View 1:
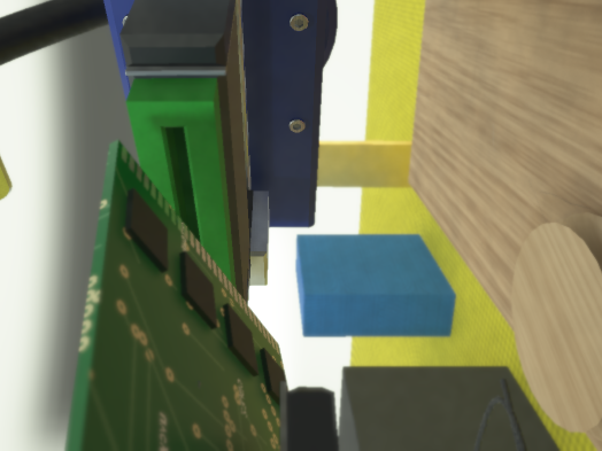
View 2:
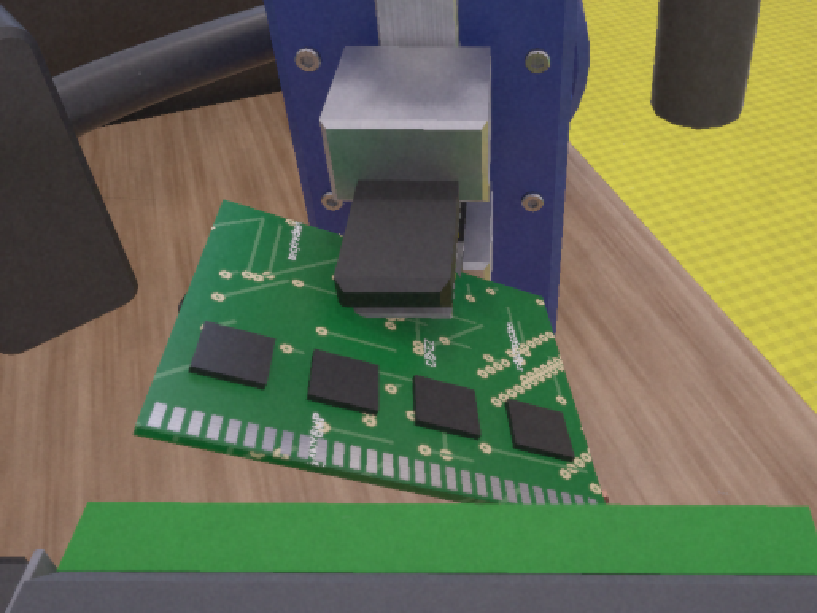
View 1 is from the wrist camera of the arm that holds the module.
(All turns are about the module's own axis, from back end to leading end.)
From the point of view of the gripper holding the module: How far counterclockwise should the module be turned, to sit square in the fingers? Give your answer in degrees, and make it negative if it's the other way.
-25
